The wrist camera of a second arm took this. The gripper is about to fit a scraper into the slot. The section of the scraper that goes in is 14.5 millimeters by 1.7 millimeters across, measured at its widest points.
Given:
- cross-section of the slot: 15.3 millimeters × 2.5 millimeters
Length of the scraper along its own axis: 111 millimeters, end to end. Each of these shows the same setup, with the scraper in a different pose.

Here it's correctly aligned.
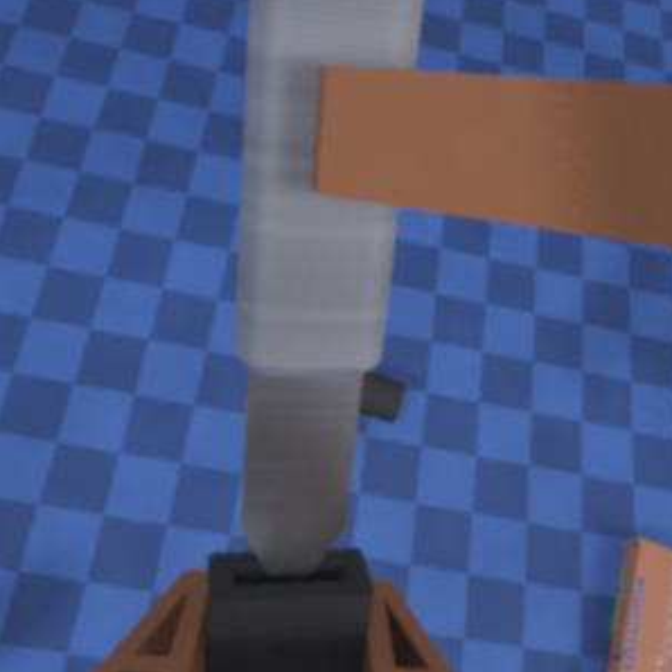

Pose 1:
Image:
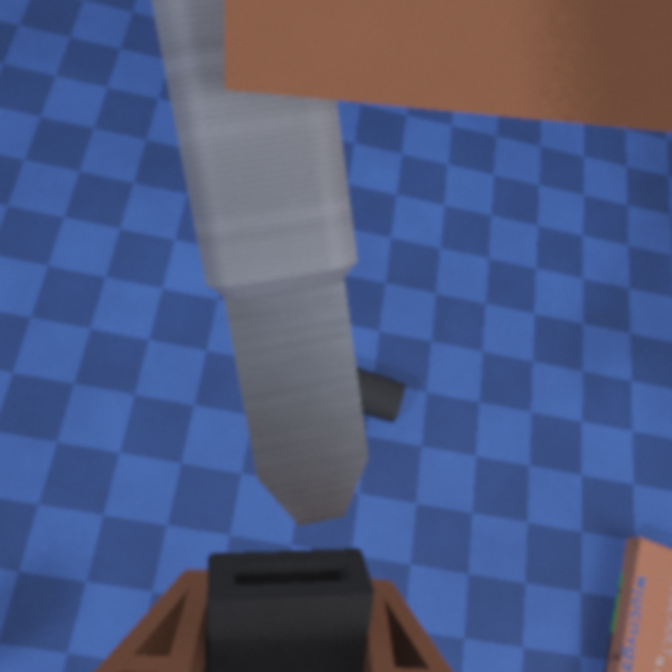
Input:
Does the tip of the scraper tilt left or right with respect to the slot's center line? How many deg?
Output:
Right, 13°
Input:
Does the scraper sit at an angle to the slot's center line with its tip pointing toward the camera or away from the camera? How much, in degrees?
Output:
Toward, 4°
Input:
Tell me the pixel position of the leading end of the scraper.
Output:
[321, 519]
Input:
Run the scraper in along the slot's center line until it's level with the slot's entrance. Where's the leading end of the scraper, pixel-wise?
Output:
[314, 590]
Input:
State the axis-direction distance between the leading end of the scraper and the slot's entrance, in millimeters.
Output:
11.4 mm

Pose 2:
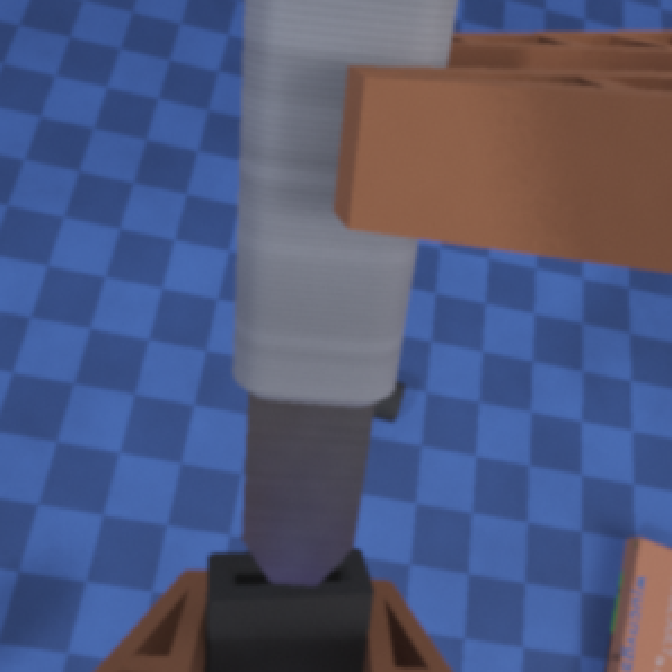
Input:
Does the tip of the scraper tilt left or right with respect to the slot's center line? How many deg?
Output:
Left, 1°
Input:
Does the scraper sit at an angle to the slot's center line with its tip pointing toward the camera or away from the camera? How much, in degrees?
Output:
Away, 9°
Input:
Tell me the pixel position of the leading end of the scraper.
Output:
[294, 582]
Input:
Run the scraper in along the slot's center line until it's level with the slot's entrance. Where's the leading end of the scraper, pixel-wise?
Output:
[293, 594]
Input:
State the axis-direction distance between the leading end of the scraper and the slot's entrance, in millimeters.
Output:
2.0 mm

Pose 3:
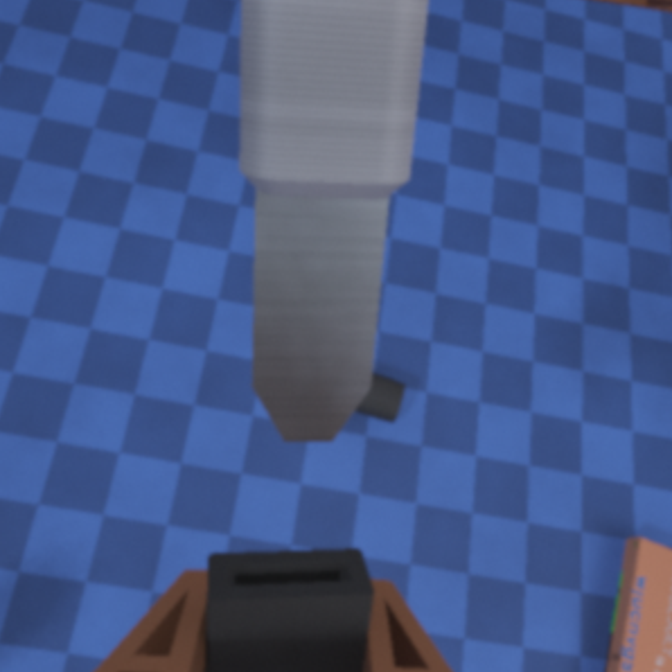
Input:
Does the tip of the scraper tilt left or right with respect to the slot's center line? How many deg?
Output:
Right, 1°
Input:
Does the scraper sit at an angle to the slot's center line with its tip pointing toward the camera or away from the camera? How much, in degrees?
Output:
Away, 4°
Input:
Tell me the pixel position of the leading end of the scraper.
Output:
[308, 439]
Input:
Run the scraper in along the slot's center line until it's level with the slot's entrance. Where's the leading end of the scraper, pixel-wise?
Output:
[295, 587]
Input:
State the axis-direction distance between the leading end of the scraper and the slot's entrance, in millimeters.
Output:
23.0 mm
